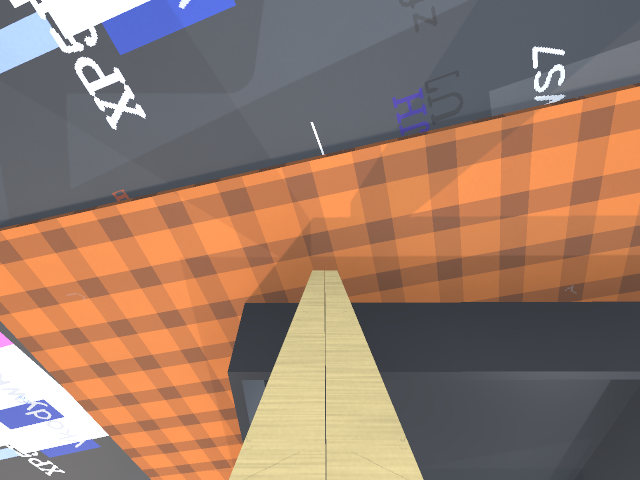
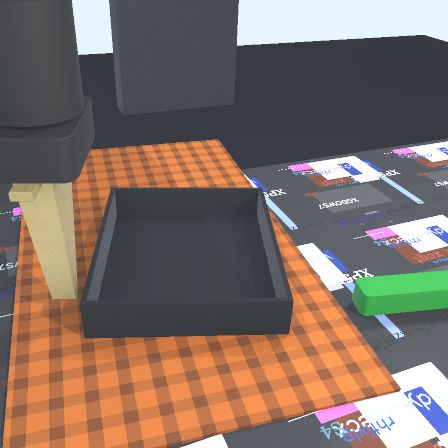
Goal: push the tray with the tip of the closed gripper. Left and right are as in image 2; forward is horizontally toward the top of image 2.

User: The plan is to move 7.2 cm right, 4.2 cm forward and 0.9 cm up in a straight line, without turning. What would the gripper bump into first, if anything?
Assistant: The tray
